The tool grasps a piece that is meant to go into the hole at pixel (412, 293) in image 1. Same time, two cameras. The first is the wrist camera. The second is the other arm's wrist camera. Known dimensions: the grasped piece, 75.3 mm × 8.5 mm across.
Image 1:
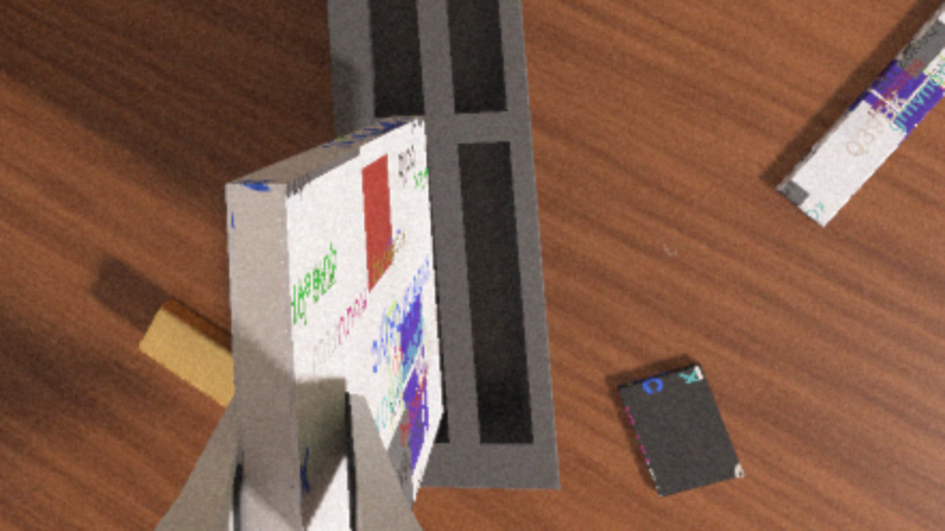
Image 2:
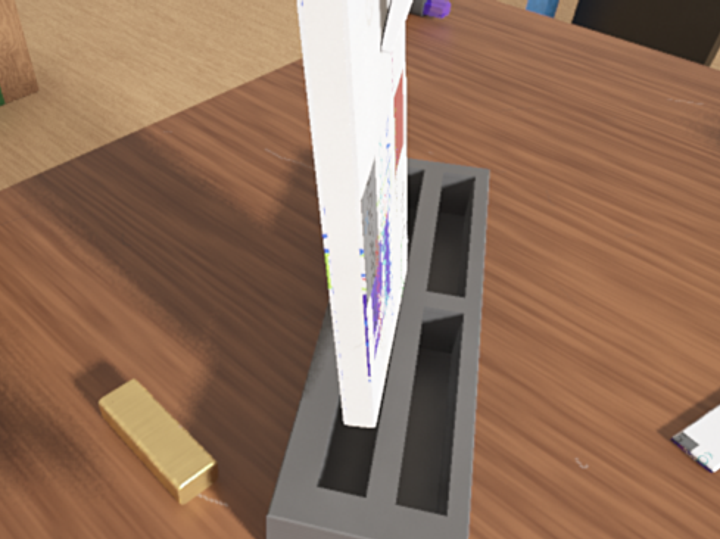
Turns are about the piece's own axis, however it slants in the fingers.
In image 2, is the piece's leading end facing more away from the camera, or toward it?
away
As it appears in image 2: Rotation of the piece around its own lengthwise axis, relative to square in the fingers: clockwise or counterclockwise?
counterclockwise
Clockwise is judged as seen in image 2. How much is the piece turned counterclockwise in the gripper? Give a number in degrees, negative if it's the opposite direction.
3
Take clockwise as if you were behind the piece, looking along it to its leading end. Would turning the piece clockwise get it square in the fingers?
yes
